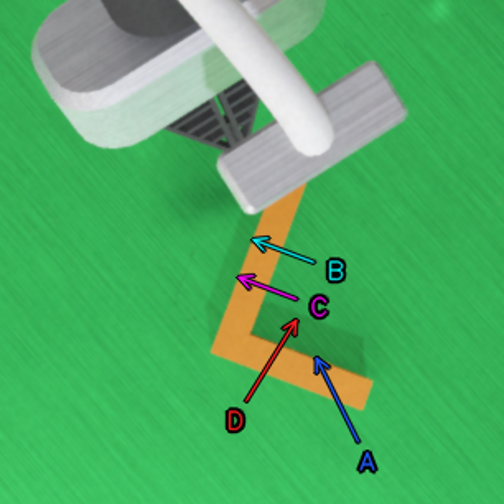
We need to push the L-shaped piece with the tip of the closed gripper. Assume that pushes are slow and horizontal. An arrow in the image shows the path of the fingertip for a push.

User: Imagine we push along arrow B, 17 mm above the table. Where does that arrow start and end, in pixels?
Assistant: From (313, 262) to (253, 239)

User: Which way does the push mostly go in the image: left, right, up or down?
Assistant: left

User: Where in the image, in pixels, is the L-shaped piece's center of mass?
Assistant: (278, 295)

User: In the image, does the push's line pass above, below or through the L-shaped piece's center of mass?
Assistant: Above it

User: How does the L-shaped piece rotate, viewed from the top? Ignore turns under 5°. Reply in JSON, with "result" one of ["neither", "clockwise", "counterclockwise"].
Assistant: {"result": "counterclockwise"}
